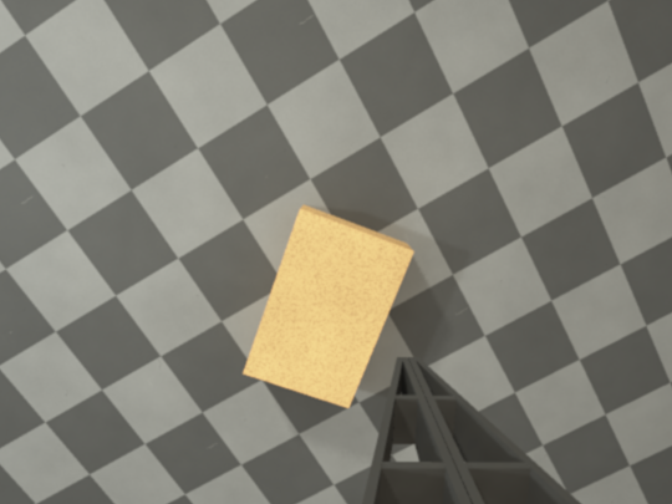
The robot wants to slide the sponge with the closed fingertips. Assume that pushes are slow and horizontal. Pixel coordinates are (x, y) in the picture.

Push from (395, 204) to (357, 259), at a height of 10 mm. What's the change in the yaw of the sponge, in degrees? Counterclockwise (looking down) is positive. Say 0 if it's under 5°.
0
